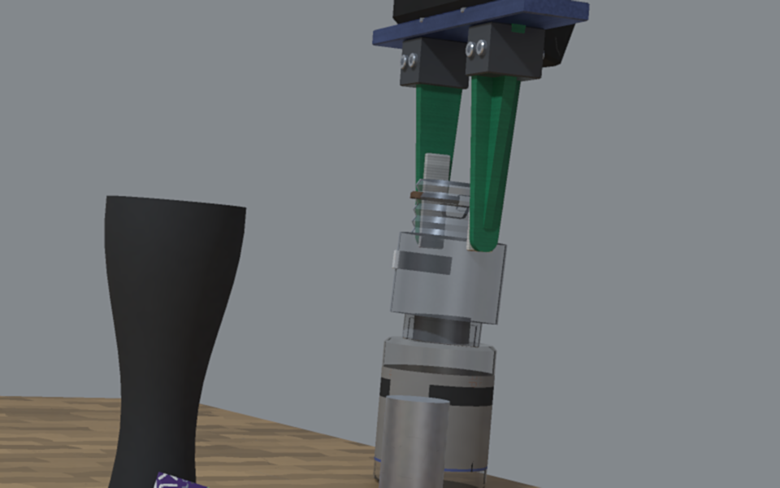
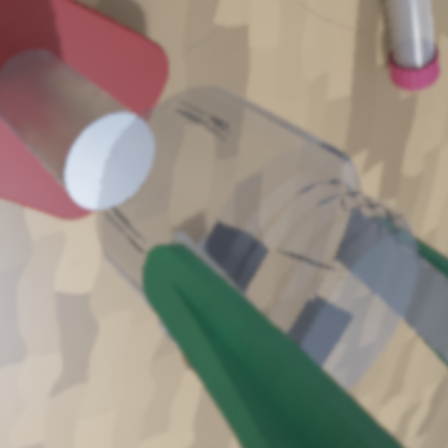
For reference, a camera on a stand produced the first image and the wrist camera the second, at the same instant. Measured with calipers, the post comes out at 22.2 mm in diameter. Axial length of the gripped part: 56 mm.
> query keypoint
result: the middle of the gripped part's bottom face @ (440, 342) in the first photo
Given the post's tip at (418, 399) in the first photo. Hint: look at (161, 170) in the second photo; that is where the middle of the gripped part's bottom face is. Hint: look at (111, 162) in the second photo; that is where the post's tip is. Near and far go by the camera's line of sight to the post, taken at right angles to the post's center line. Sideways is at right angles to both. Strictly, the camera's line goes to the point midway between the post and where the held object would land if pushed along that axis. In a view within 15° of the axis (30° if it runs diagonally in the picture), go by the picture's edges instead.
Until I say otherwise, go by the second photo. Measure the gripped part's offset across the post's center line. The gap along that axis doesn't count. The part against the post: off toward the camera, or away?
toward the camera
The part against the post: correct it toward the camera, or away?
away
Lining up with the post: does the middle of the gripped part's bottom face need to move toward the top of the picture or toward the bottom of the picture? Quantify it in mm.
Down, 5.4 mm
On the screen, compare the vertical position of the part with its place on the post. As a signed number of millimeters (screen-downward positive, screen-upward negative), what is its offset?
-5.4 mm
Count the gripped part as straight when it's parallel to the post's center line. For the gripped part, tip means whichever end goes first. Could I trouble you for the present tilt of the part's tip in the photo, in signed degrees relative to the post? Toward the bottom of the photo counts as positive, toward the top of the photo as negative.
+2°
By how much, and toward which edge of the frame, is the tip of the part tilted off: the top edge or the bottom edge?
2° toward the bottom edge
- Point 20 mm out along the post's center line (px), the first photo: (422, 341)
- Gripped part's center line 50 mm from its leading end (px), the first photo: (457, 200)
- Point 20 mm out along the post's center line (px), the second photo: (158, 206)
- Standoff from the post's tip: 19.9 mm
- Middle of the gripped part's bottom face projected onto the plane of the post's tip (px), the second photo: (112, 129)
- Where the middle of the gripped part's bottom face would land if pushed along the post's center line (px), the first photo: (435, 399)
